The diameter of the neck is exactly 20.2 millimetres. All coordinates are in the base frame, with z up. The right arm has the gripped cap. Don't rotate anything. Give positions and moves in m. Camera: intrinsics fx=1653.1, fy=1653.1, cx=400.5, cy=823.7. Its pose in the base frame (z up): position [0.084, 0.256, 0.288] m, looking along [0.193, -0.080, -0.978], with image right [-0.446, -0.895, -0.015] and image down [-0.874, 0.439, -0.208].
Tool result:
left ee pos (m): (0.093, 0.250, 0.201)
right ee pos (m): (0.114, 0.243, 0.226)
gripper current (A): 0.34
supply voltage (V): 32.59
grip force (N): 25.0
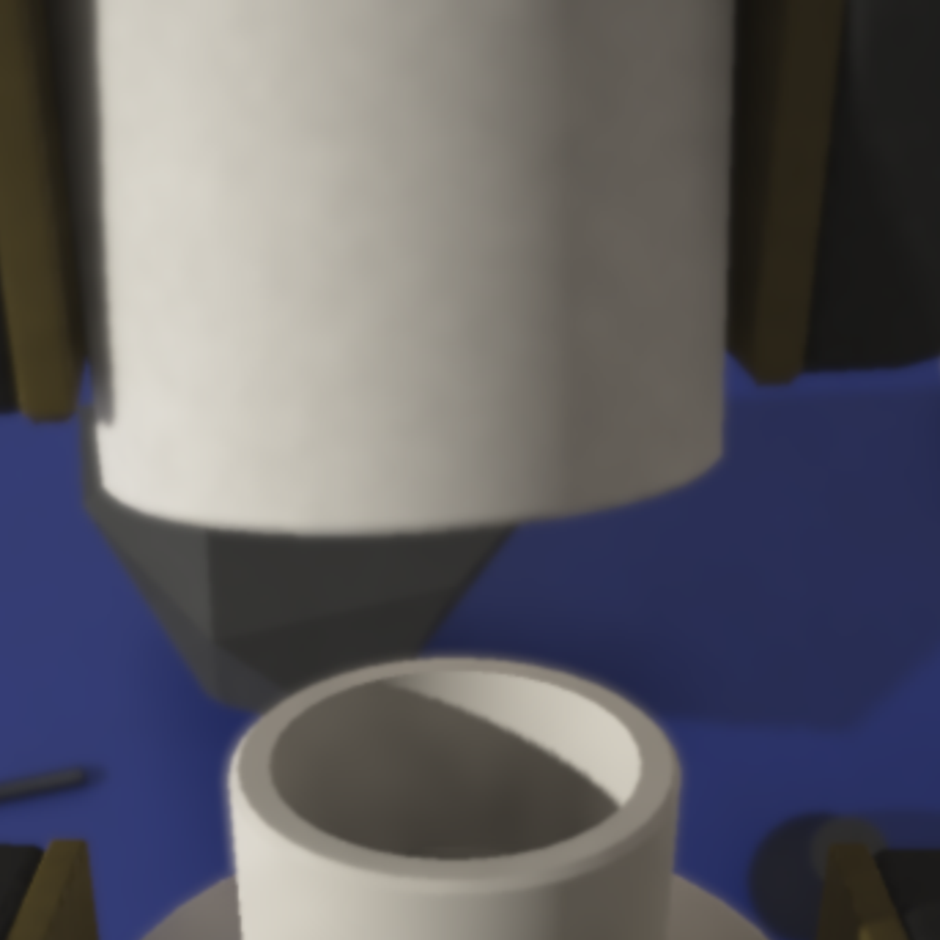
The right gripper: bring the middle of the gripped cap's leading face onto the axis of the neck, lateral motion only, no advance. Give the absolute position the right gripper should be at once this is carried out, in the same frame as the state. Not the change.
(0.113, 0.242, 0.226)
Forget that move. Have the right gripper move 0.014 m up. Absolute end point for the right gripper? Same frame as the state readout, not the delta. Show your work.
Now at (0.114, 0.243, 0.226)
Move by (0.000, 0.000, 0.014)
x: 0.114 + 0.000 = 0.114
y: 0.243 + 0.000 = 0.243
z: 0.226 + 0.014 = 0.240
=> (0.114, 0.243, 0.240)
